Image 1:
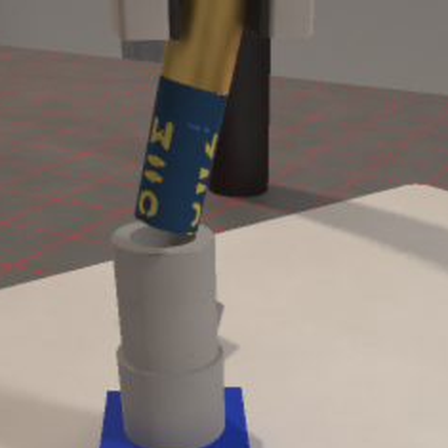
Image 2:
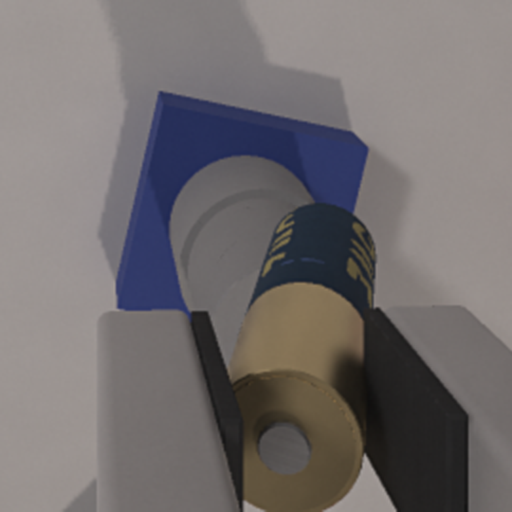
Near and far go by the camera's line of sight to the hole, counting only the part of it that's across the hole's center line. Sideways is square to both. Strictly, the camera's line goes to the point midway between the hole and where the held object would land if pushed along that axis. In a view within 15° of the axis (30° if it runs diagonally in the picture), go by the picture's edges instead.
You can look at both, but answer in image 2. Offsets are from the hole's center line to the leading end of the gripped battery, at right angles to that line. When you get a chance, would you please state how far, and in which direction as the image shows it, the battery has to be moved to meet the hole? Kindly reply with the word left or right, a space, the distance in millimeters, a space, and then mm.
left 12.0 mm

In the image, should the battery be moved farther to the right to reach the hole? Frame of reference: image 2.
No

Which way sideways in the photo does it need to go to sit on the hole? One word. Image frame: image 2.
left

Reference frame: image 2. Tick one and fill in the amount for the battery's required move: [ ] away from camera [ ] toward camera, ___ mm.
Away from camera, 17.2 mm

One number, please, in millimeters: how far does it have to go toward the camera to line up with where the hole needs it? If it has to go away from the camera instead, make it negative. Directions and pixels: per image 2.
-17.2 mm

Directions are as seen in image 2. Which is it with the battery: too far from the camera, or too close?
Too close to the camera, 17.2 mm.

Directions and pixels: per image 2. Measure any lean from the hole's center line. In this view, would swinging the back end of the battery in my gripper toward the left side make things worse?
Yes
